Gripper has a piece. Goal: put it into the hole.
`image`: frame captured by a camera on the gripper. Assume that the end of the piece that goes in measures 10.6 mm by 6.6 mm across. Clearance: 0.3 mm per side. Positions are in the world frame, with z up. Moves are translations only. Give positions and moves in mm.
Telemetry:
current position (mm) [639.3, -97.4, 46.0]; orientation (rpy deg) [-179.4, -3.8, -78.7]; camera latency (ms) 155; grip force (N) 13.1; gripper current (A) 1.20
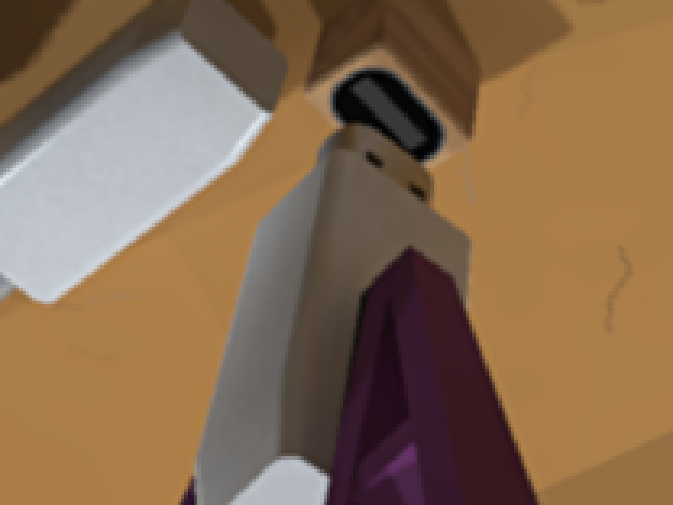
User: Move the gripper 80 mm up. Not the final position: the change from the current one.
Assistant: [0.0, 0.0, 80.0]

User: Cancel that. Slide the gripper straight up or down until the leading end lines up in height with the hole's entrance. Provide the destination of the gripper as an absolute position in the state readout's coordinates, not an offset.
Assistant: [639.3, -97.4, 37.0]
